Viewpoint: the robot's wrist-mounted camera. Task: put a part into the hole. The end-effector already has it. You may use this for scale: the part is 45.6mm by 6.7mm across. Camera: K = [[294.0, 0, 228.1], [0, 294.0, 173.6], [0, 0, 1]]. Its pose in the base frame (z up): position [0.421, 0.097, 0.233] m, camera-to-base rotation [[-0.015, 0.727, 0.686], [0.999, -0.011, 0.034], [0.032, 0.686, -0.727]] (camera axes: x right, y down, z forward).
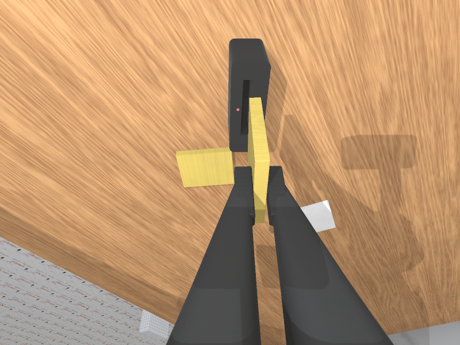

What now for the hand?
Tilt the part's rear end 2° to the right, pivoting on its leading end. Turn it 2° clockwise, as seen from its rear end. Shift the part 2.6 mm to the left and 6.4 mm further from the camera. Then slide it straight in.

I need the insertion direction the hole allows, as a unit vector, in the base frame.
[0.00, 0.00, -1.00]

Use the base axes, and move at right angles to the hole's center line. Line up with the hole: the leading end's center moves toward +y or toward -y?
-y

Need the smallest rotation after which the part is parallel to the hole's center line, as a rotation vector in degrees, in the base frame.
[-2, 0, 0]

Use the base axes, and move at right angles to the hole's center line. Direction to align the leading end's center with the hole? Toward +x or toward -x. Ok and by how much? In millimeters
6.8 mm +x

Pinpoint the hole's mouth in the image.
[246, 109]

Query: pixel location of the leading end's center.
[253, 129]

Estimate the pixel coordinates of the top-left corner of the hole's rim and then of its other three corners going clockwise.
[243, 79], [253, 79], [249, 134], [240, 134]

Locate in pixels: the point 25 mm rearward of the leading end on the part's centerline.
[256, 155]

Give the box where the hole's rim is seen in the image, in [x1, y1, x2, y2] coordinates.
[240, 79, 253, 134]

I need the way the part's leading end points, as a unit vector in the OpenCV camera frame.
[0.00, -0.69, 0.72]

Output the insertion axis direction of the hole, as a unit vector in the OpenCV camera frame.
[-0.03, -0.69, 0.73]

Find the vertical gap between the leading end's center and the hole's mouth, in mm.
36.0

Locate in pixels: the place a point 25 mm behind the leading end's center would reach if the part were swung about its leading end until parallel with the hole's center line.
[257, 155]

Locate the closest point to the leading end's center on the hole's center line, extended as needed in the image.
[250, 138]

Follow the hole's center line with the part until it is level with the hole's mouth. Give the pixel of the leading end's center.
[248, 101]
